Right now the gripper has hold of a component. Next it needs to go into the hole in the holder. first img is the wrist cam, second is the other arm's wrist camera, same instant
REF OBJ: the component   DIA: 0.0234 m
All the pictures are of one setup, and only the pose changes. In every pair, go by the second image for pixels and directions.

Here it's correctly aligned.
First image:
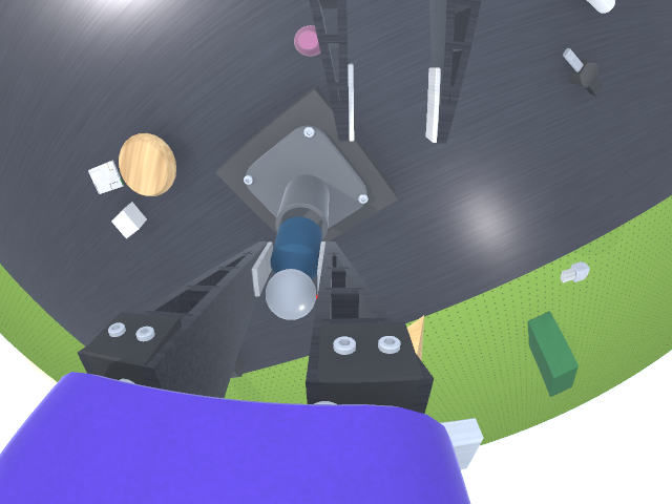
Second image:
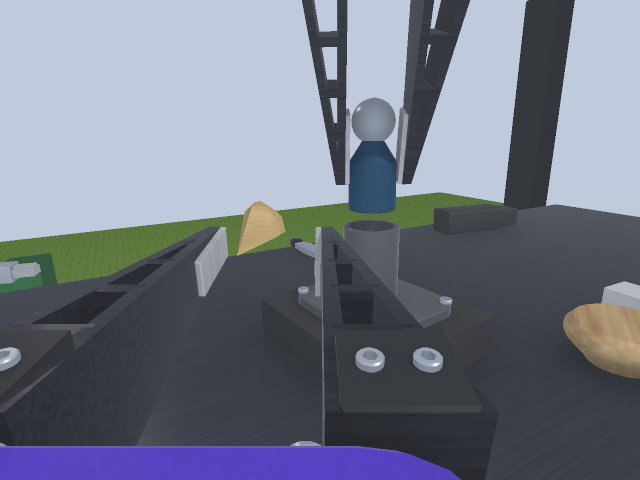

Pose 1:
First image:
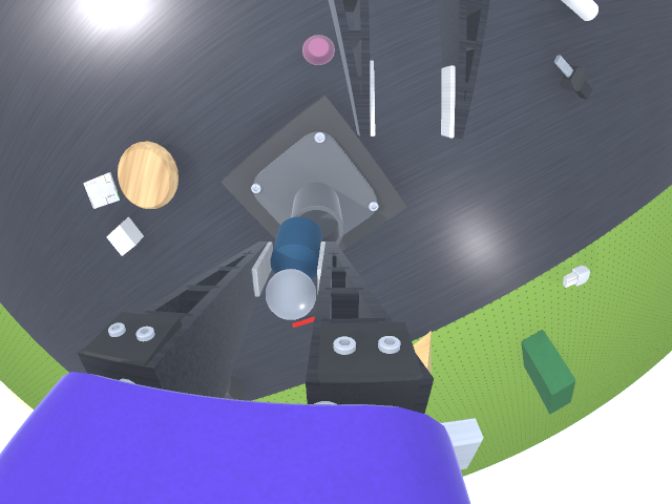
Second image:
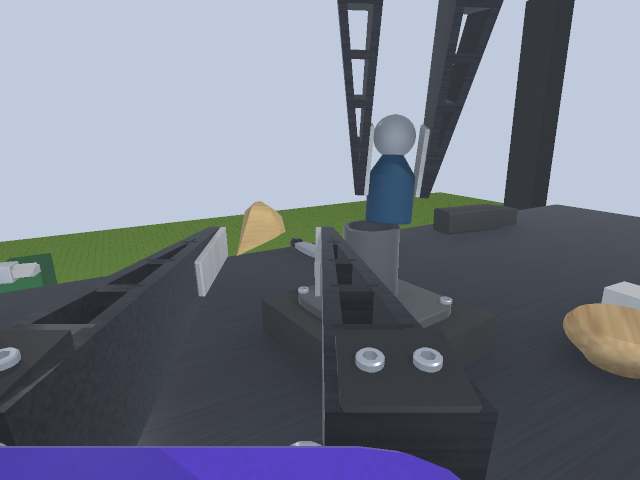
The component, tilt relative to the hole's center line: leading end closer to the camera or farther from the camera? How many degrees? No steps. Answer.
7° closer
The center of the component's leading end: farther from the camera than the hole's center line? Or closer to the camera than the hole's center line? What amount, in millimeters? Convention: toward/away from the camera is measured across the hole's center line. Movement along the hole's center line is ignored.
2.5 mm farther
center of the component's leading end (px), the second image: (388, 221)
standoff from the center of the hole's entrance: 1.5 mm

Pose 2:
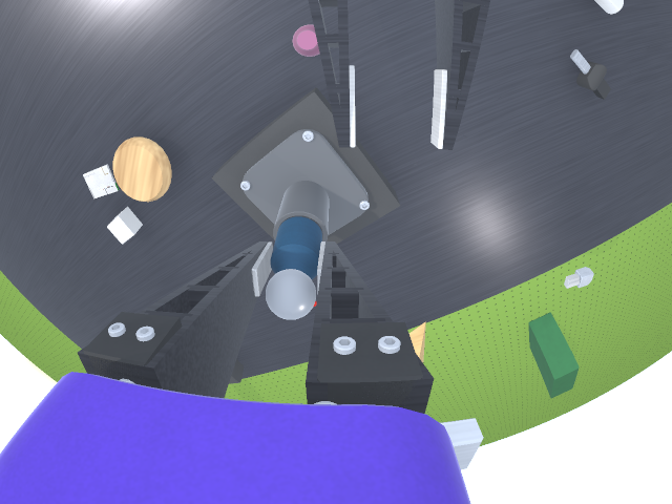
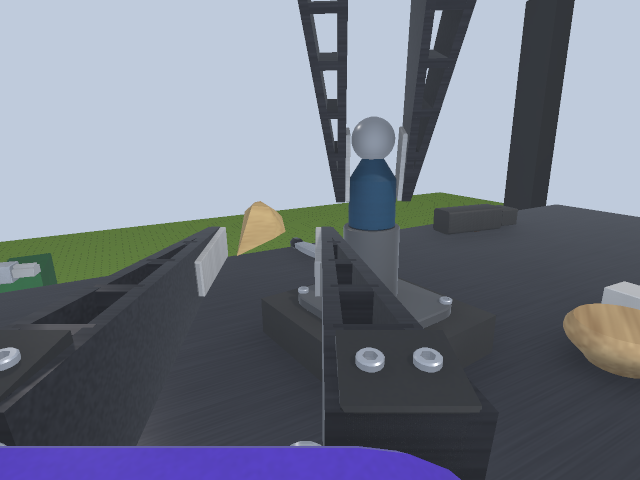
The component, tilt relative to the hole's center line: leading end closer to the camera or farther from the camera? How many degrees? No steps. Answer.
0°
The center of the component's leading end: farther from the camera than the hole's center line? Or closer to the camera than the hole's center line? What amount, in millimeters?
0.0 mm
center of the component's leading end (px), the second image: (371, 225)
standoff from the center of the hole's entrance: 0.2 mm

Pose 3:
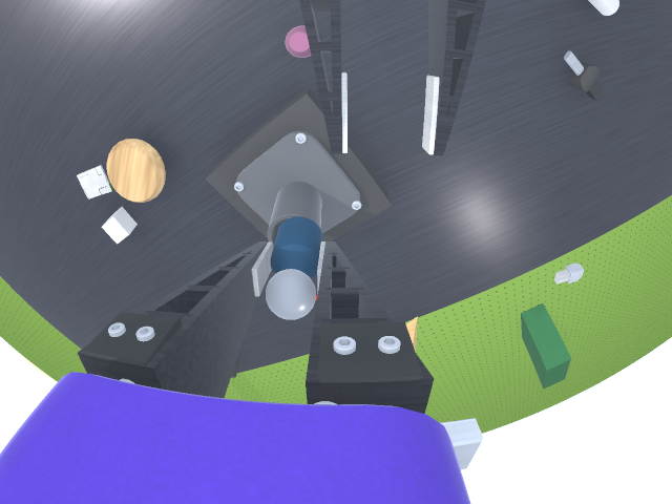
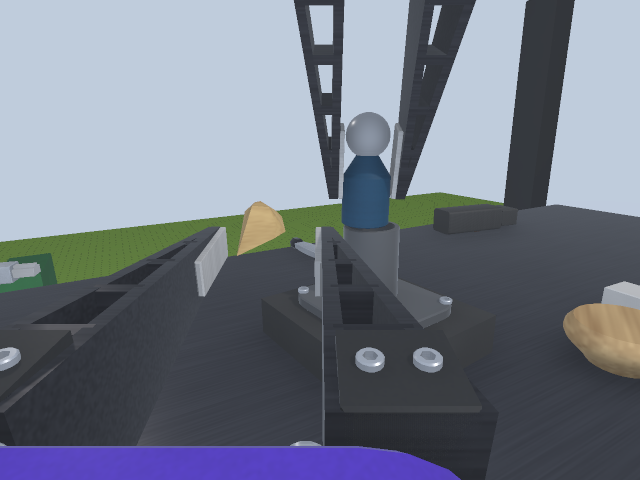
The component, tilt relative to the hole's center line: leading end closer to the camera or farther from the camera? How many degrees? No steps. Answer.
2° farther
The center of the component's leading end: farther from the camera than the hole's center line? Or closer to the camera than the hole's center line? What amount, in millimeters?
2.9 mm closer
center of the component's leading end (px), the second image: (364, 222)
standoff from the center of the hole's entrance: 2.1 mm

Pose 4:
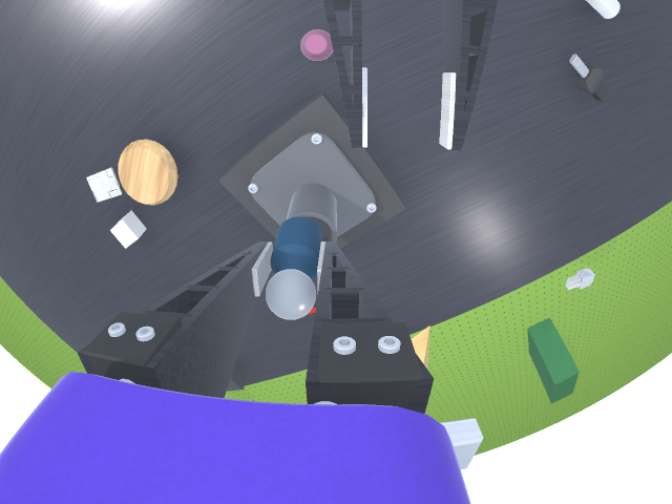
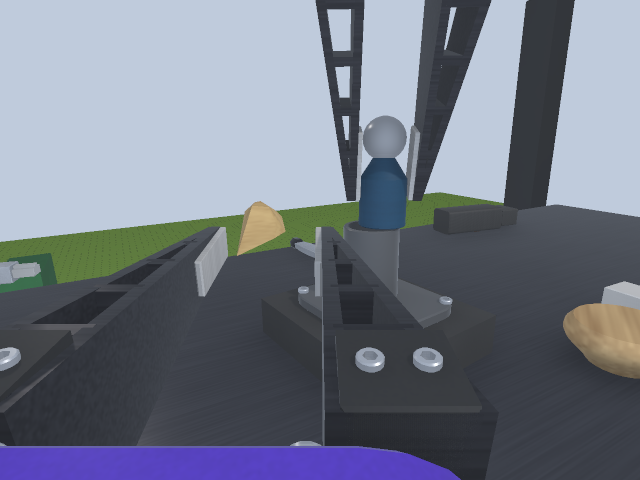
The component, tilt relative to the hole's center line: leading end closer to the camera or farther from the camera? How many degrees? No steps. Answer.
2° closer
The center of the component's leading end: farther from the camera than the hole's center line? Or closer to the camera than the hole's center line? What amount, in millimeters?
0.5 mm closer
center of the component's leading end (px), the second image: (381, 224)
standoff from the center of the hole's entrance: 0.5 mm
